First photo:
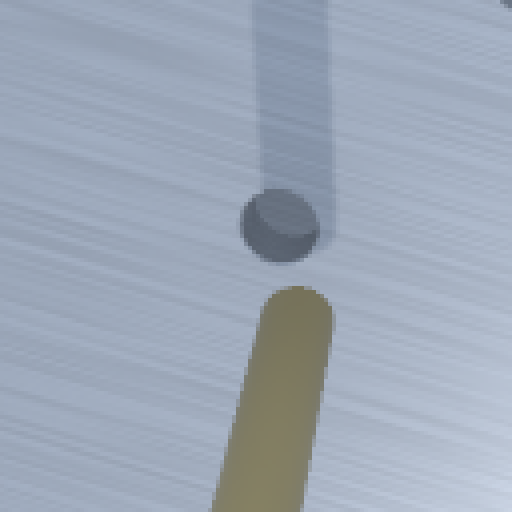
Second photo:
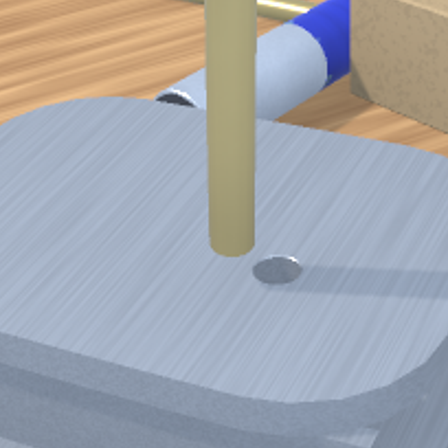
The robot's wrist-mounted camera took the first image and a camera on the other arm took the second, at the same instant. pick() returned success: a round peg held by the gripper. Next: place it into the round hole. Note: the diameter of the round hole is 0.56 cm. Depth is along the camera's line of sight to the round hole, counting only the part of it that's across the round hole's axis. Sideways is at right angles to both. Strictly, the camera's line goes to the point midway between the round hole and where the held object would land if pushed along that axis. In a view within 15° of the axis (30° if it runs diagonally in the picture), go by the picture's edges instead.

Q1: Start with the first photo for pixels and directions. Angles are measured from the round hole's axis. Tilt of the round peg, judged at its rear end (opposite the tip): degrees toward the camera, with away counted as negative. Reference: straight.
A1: 6°
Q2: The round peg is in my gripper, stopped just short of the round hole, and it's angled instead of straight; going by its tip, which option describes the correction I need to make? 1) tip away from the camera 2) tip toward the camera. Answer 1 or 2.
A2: 2
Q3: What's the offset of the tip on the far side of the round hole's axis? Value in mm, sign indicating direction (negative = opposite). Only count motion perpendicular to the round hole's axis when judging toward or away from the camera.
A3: 3.3
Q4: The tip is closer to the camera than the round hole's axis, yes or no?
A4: No
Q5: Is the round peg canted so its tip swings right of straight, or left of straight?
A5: Left
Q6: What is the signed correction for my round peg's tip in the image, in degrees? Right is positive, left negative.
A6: 4°
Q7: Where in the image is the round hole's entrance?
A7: [279, 227]
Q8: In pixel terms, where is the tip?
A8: [297, 321]
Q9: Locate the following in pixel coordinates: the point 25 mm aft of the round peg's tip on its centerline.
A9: [260, 491]
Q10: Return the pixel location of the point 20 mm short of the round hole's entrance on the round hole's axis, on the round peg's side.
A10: [213, 360]
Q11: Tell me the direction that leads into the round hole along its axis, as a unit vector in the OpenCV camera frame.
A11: [0.12, -0.28, 0.95]
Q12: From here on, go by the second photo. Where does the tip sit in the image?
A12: [232, 241]
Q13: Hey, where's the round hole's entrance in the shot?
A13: [277, 269]
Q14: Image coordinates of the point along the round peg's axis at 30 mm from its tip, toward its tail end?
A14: [230, 12]
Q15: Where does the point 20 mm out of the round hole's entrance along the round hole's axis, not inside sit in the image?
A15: [271, 118]
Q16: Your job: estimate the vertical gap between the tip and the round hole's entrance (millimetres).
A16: 5.1 mm
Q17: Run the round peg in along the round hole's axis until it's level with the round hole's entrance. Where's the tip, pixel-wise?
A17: [234, 278]
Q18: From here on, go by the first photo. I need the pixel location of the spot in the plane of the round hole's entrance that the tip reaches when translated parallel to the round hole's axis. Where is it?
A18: [311, 289]
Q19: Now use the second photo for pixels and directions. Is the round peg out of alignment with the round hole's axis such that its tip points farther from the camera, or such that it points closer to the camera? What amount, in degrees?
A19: Farther, 7 deg
